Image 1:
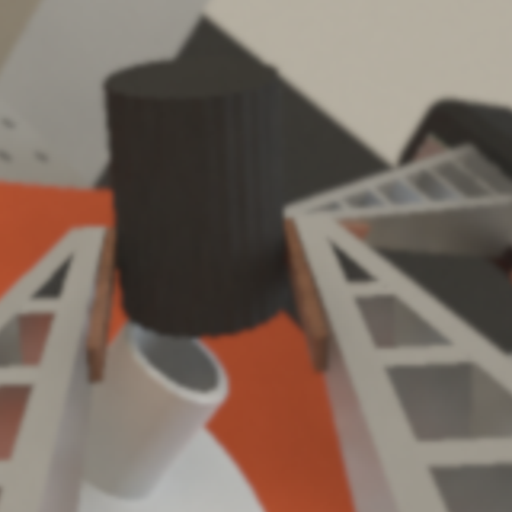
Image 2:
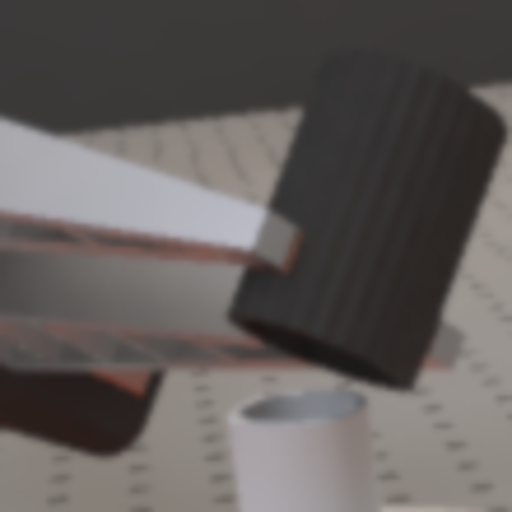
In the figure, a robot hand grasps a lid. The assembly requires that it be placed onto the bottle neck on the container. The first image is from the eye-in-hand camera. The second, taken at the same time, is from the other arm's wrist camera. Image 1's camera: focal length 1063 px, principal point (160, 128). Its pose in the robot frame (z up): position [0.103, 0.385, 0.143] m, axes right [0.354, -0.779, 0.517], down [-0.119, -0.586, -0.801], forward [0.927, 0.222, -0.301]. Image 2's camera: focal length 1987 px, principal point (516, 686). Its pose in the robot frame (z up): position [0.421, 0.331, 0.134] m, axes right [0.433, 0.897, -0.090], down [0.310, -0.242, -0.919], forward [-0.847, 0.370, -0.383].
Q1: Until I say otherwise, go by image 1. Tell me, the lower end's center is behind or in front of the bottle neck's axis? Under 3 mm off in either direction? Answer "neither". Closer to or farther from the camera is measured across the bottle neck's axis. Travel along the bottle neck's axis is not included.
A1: behind
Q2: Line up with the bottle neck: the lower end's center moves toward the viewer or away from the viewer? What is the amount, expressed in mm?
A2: toward, 4.6 mm
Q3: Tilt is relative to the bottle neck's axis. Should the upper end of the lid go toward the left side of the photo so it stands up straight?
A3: No
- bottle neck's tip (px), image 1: (176, 356)
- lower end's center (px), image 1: (203, 299)
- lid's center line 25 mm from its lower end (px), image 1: (192, 108)
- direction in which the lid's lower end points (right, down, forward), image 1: [0.06, 0.96, 0.28]
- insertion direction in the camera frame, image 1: [-0.52, 0.80, 0.30]
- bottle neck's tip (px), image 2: (297, 406)
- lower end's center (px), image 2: (320, 354)
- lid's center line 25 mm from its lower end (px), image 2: (403, 131)
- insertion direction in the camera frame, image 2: [0.09, 0.92, 0.38]
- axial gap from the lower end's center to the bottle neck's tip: 6.1 mm
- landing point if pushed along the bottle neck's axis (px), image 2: (327, 411)
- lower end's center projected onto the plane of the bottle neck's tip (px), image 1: (178, 336)
